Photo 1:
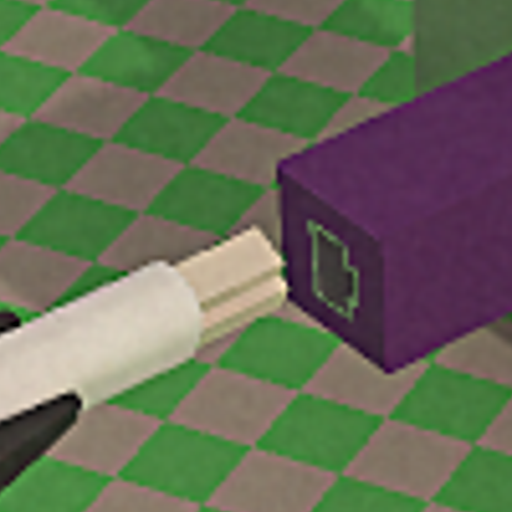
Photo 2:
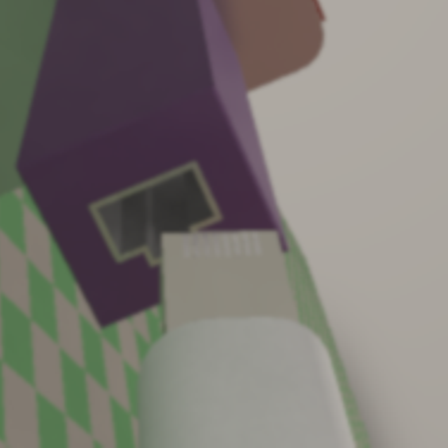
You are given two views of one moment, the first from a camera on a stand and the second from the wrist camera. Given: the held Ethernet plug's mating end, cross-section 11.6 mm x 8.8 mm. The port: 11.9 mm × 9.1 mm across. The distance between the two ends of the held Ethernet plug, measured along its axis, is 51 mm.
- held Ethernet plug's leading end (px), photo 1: [263, 267]
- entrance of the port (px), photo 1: [330, 270]
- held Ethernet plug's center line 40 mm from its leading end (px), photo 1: [24, 382]
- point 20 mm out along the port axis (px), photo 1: [217, 325]
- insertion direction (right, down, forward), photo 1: [0.71, -0.45, 0.55]
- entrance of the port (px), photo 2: [156, 212]
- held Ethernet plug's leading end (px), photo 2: [218, 259]
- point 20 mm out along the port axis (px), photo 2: [160, 341]
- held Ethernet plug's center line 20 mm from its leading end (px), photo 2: [241, 422]
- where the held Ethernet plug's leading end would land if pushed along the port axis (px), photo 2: [208, 192]
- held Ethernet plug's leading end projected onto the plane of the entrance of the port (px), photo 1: [330, 234]
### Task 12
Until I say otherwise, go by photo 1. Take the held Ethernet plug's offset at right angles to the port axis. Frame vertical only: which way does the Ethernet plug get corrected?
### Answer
Toward the bottom
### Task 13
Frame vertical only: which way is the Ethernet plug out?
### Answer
Toward the top
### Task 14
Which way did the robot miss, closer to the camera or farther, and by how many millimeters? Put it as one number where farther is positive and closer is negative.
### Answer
-5 mm
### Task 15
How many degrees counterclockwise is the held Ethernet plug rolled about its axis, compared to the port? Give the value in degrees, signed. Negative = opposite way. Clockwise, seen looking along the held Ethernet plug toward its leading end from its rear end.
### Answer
-24
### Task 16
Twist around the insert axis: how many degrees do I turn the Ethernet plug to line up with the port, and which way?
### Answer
24°, counterclockwise
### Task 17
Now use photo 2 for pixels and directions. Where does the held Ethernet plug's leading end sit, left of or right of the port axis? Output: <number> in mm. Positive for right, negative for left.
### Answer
6
